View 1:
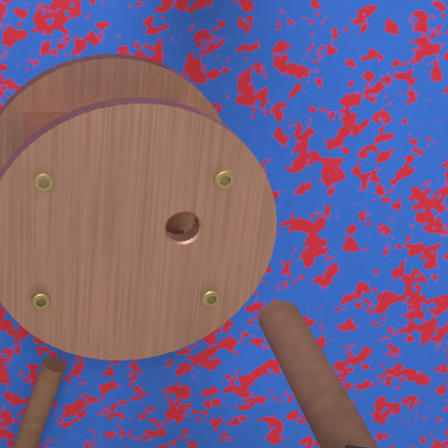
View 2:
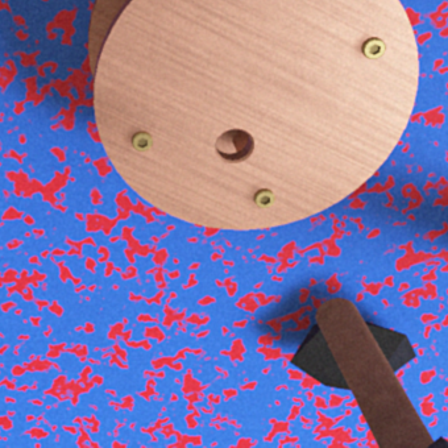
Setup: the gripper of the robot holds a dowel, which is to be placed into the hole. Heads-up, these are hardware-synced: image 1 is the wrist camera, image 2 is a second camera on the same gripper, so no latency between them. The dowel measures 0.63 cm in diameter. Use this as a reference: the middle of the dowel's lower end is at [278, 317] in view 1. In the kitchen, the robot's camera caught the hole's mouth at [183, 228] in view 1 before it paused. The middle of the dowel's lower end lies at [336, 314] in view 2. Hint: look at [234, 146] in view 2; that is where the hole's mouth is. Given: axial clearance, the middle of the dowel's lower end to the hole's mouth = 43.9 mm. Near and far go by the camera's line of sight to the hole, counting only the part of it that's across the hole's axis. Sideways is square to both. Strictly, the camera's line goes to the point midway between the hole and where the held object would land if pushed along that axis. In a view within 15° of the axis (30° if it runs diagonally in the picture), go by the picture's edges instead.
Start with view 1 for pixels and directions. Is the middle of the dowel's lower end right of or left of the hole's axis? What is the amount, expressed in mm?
right, 6.9 mm
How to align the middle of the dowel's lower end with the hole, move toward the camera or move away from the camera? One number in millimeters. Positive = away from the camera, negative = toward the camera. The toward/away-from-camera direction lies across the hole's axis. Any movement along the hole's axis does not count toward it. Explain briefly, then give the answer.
View 1: tip at [278, 317], hole at [183, 228]
View 2: tip at [336, 314], hole at [234, 146]
Let g be the gap along the axis, d the offset away from view 1's camera, and s the offset to the right in view 1
s ≈ 6.9 mm
In view 1 it looks 18.3 mm out along the axis: 0.55 g + 0.83 d - 0.03 s = 18.3
In view 2 it looks 29.8 mm out along the axis: 0.5 g - 0.33 d + 0.8 s = 29.8
Solving: g = 44.0 mm, d = -6.9 mm
Answer: 6.9
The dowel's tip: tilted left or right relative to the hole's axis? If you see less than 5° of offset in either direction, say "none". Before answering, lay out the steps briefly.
Tip at [278, 317]
20 mm back along its center line: [329, 412]
If it were straight, that would be at [336, 410]
The difference has a component of 6.7 px left
At about 7.73 px/mm, that's 6.7 / 7.73 = 0.9 mm
Its rear end leans asin(0.9 / 20) = 3° that way, so its tip points right
Answer: none
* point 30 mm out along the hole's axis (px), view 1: [228, 314]
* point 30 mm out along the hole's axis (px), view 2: [271, 228]
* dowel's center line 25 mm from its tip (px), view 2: [403, 438]
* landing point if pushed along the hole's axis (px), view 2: [267, 174]
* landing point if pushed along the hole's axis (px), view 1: [198, 188]
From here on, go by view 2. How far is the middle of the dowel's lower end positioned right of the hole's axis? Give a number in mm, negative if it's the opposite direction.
3.6
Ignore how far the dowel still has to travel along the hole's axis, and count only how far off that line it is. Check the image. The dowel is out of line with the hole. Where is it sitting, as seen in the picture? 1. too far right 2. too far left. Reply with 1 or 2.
1
